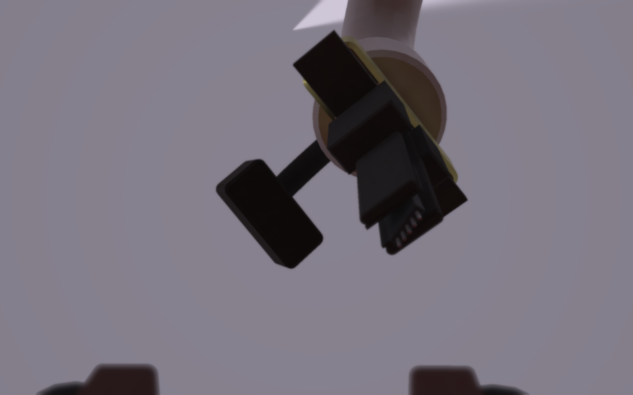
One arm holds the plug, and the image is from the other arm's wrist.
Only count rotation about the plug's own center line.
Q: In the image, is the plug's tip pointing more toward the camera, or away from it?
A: toward
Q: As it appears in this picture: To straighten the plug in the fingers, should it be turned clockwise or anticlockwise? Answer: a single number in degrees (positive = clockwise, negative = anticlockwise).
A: 18.3
